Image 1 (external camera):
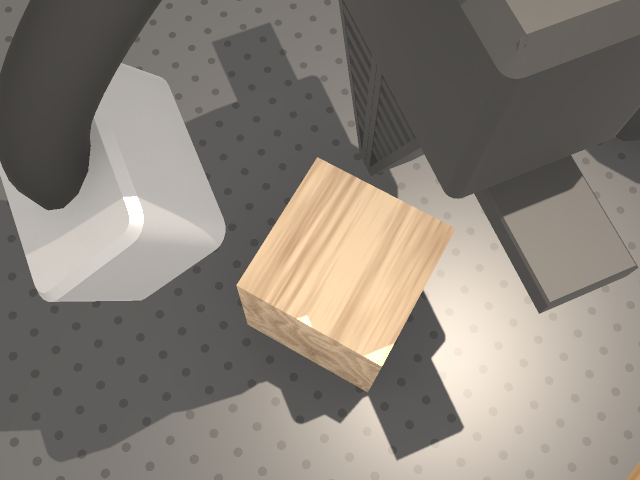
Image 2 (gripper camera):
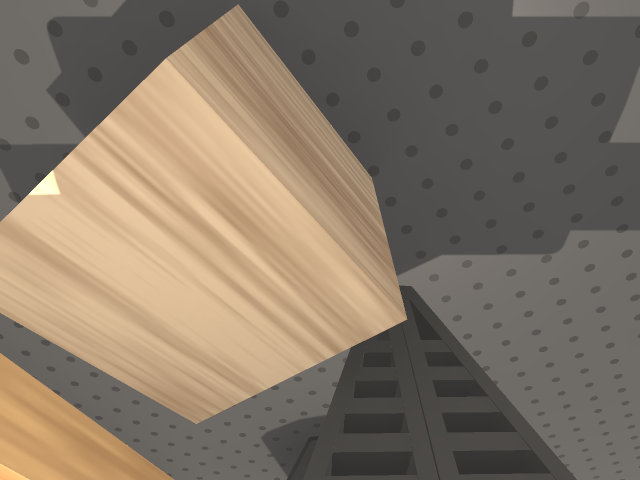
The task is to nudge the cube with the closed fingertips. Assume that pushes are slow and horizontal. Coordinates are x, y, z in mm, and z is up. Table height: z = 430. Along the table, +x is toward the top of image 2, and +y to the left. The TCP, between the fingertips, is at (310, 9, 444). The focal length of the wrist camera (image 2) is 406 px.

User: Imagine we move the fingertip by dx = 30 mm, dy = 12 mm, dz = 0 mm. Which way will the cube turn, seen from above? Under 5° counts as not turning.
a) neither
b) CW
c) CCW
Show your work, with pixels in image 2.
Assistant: The push goes from (388, 309) to (333, 184).
In image 2, it goes mostly up.
The center of mass is at (217, 214). Projected to the push's height, it's at (223, 196).
The push's line passes right of the center of mass.
Pushing up, right of the center of mass, turns it counterclockwise.
Answer: c
